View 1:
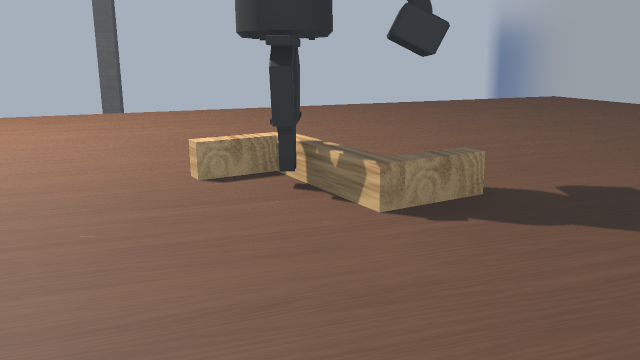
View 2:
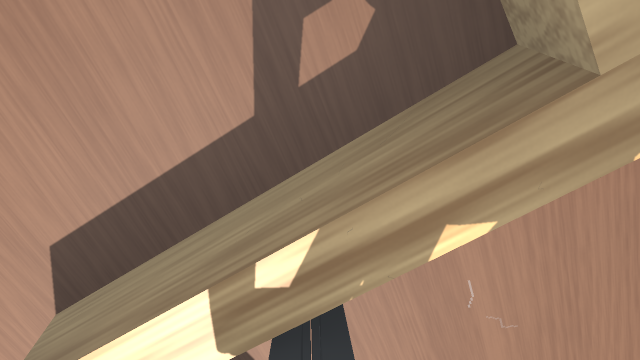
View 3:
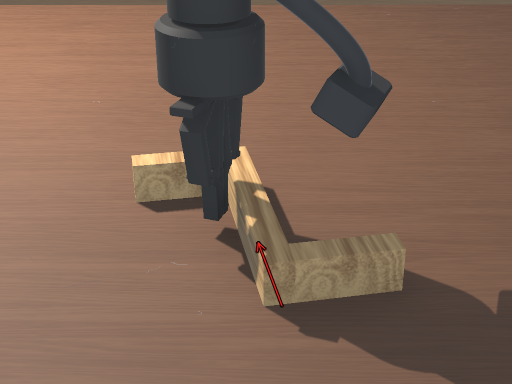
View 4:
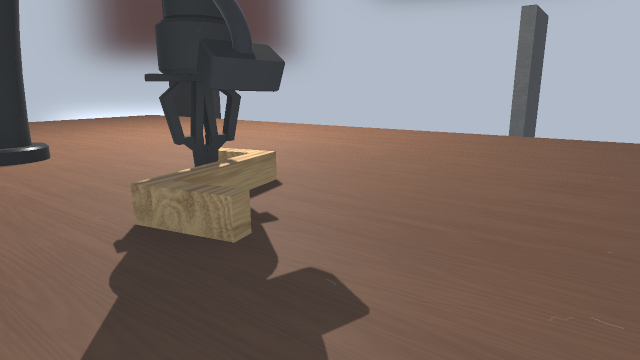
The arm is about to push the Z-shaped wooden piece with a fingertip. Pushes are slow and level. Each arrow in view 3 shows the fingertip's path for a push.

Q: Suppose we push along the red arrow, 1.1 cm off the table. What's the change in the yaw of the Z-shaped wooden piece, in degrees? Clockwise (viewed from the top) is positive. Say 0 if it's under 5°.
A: 0
